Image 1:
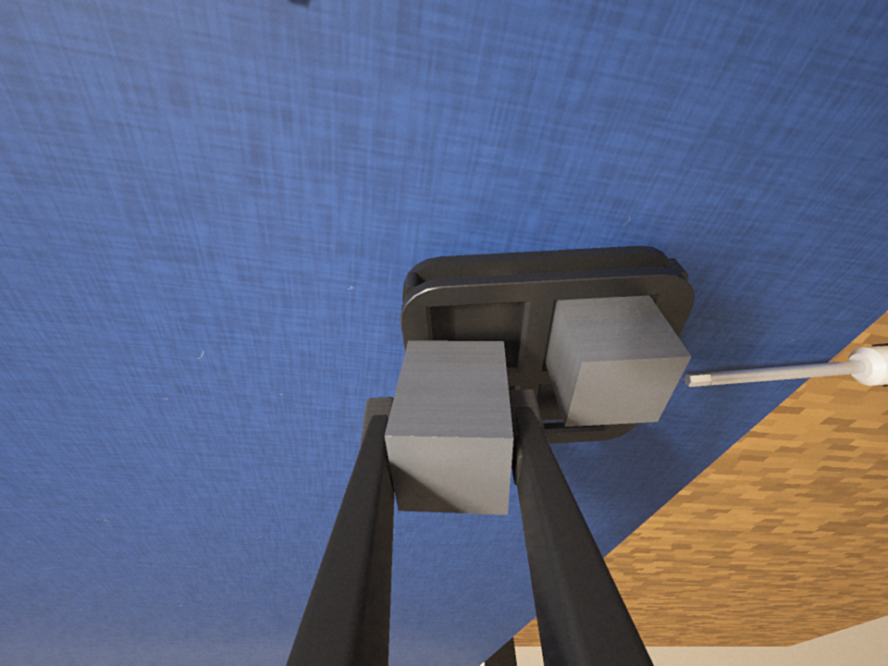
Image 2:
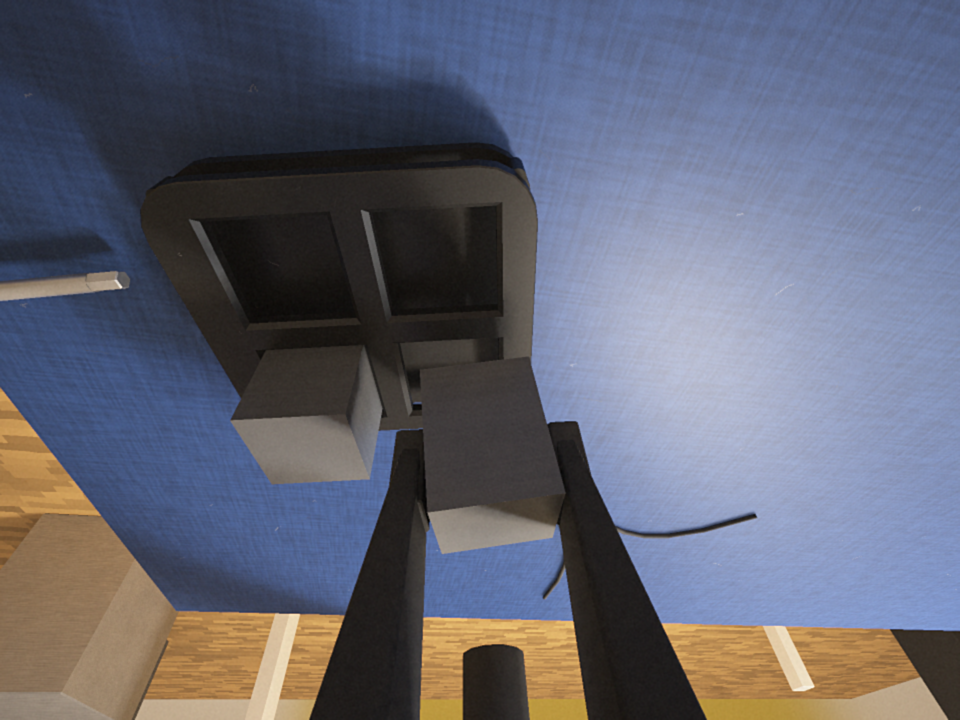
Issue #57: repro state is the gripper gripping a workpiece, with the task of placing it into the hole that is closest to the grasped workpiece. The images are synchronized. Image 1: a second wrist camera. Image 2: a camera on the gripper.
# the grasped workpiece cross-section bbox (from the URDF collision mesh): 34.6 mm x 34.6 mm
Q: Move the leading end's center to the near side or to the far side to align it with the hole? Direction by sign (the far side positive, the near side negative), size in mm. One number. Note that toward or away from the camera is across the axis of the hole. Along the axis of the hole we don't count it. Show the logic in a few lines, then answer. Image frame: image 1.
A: Image 1: leading end at (456, 378), hole at (477, 342)
Image 2: leading end at (477, 394), hole at (452, 379)
Let g be the gap along the axis, d the offset away from image 1's camera, and s the offset to the right in image 1
s ≈ -9.6 mm
In image 1 it looks 12.6 mm out along the axis: 0.69 g + 0.72 d + 0.03 s = 12.6
In image 2 it looks 5.0 mm out along the axis: 0.7 g - 0.7 d + 0.12 s = 5.0
Solving: g = 13.6 mm, d = 4.8 mm
Answer: -4.8
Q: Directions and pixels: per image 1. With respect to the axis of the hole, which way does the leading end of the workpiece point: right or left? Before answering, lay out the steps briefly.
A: Leading end at (456, 378)
30 mm back along its center line: (452, 437)
If it were straight, that would be at (461, 446)
The difference has a component of 7.5 px left
At about 3.06 px/mm, that's 7.5 / 3.06 = 2.5 mm
Its back end leans asin(2.5 / 30) = 5° that way, so its leading end points right
Answer: Right
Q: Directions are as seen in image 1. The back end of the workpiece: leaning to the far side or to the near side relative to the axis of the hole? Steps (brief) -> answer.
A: Leading end at (456, 378)
30 mm back along its center line: (452, 437)
If it were straight, that would be at (461, 446)
The difference has a component of 8.0 px to the near side
At about 1.73 px/mm, that's 8.0 / 1.73 = 4.6 mm
Its back end leans asin(4.6 / 30) = 9° that way, so its leading end points to the far side
Answer: Near side
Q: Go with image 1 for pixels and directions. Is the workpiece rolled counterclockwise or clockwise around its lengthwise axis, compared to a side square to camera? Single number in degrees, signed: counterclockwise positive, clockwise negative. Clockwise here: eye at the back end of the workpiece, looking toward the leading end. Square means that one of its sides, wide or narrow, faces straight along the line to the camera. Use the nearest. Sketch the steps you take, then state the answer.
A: Across its leading end, its midline runs from (412, 377) to (501, 378)
Square to the camera, that would run from (412, 375) to (501, 381)
So it's rolled about 4° counterclockwise
Answer: 4
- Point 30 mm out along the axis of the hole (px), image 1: (485, 401)
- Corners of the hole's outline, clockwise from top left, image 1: (430, 309), (526, 304), (518, 370), (435, 374)
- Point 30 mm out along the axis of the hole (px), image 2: (450, 444)
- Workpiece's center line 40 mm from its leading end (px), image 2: (494, 508)
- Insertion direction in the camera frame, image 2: [-0.03, -0.67, 0.74]
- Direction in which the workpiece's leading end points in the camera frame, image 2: [-0.13, -0.76, 0.63]
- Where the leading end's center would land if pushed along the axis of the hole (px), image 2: (476, 367)
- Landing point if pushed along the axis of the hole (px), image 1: (454, 353)
